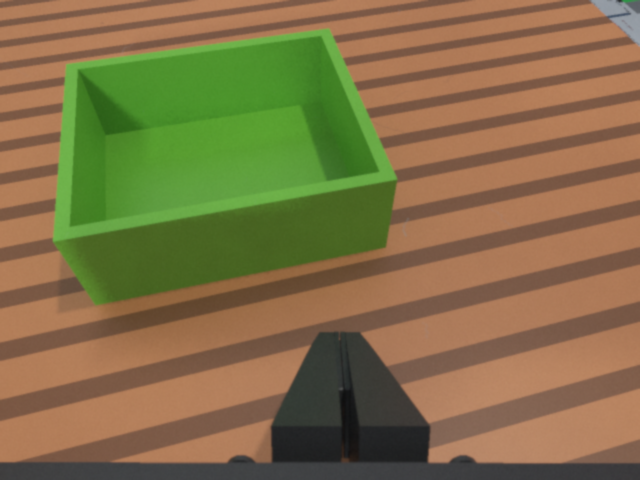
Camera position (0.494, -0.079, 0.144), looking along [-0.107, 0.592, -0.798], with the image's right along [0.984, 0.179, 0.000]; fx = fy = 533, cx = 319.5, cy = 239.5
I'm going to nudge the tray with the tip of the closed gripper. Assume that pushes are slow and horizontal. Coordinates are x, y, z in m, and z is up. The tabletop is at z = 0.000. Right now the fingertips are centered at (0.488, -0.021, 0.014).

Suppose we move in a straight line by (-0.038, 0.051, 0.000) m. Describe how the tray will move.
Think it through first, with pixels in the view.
The push goes from (339, 361) to (249, 197).
In the view, it goes mostly up.
The center of mass is at (224, 163). Projected to the push's height, it's at (224, 158).
The push's line passes through the center of mass.
Pushing up, through the center of mass, slides it with almost no turn.
Answer: It slides along with almost no turn.

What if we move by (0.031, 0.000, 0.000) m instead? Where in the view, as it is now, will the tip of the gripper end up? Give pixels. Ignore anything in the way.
(460, 381)
